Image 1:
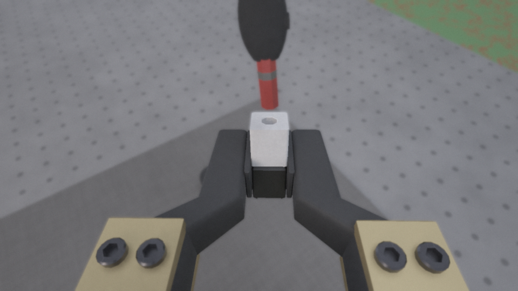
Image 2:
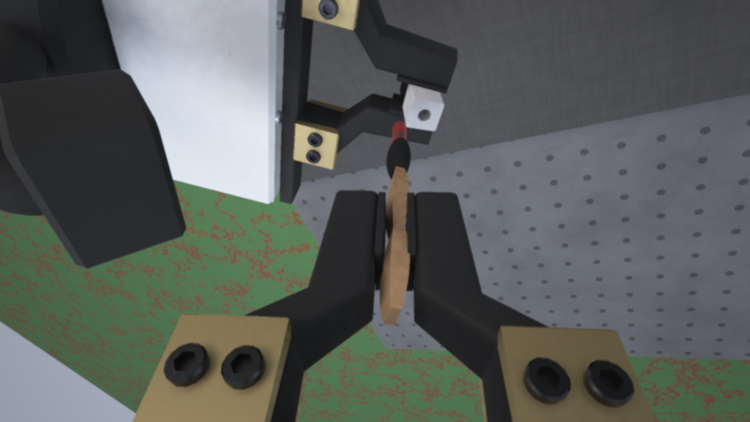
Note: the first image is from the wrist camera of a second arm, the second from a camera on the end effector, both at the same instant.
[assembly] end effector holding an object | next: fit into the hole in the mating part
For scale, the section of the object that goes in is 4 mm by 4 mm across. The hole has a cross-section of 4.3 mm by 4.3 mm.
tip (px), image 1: (270,105)
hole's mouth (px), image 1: (269,120)
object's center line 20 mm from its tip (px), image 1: (262,13)
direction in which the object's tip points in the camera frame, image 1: [0.10, 0.76, 0.65]
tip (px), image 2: (399,127)
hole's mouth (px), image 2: (424,115)
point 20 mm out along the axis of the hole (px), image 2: (433,151)
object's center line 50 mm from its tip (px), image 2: (395,236)
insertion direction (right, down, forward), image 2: [-0.04, -0.71, 0.70]
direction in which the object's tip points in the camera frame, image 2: [0.06, -0.64, 0.77]
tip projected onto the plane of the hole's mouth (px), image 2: (397,111)
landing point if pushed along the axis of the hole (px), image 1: (270,137)
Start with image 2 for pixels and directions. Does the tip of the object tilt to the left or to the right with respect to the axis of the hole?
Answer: right
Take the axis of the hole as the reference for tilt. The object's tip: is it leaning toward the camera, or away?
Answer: away
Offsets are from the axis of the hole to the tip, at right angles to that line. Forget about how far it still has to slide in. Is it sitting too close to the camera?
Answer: Yes
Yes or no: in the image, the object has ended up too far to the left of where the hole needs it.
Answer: Yes
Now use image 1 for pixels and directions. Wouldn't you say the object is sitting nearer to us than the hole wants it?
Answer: Yes
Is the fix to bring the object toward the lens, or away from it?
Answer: Away from the lens, 9 mm.
